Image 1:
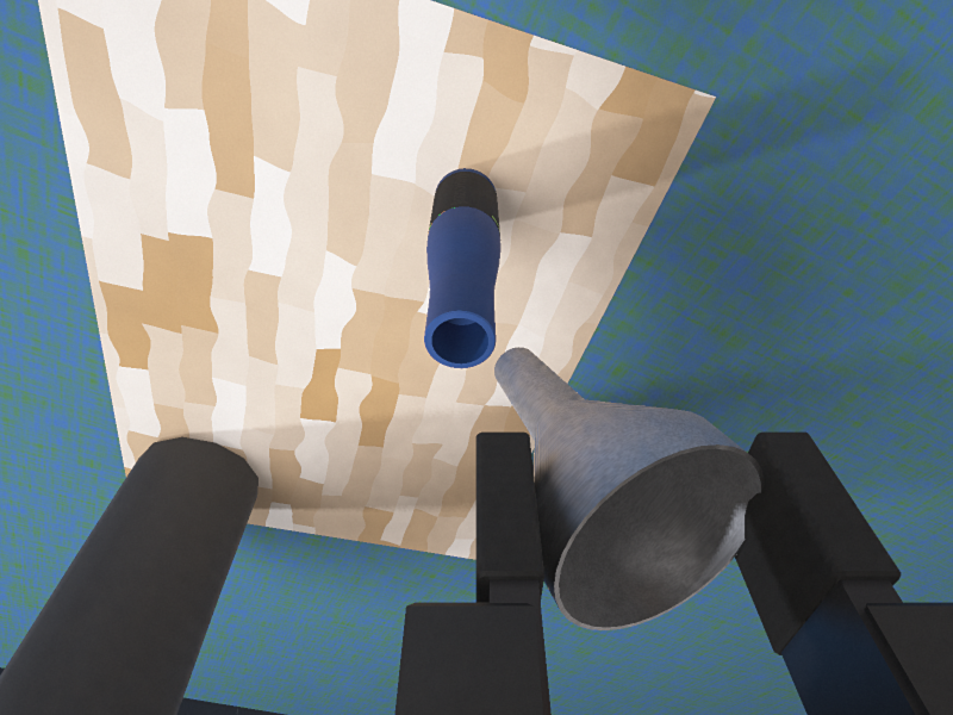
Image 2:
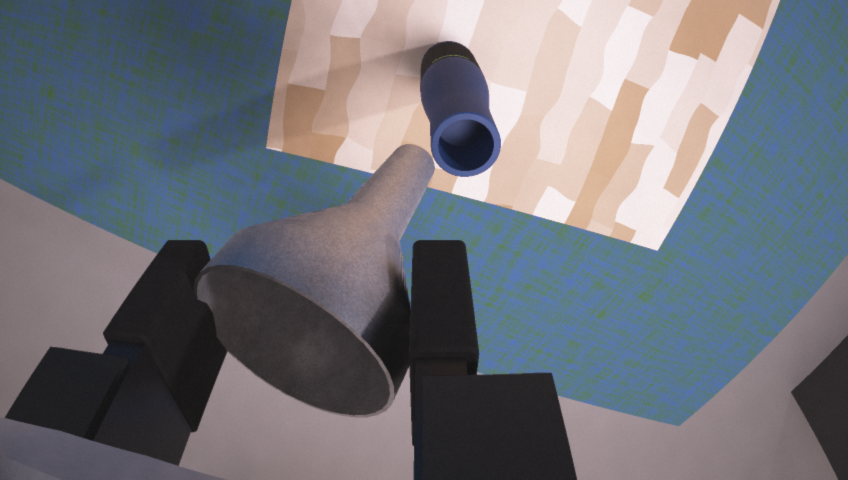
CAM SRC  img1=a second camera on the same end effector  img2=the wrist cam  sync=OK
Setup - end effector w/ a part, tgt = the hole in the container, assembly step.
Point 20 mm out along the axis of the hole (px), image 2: (472, 175)
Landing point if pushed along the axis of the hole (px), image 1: (512, 340)
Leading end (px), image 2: (413, 163)
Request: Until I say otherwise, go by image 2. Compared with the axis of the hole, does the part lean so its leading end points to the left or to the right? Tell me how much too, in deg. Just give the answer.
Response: Right, 21°
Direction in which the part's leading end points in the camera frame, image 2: [0.34, -0.63, 0.70]
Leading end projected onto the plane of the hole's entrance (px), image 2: (414, 146)
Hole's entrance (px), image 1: (460, 341)
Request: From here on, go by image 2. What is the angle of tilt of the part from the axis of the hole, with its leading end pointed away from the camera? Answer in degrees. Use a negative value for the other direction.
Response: -7
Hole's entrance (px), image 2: (466, 145)
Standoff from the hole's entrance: 12 mm
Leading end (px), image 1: (515, 367)
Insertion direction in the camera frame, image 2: [0.00, -0.55, 0.83]
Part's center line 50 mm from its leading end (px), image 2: (320, 300)
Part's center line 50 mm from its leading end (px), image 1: (621, 493)
